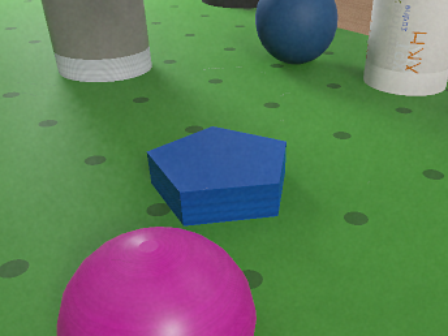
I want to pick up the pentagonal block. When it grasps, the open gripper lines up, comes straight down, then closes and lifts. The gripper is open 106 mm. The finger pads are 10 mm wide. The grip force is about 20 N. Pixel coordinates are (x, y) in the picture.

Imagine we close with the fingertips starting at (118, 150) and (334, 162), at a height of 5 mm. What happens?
It's held firmly, and lifts cleanly.
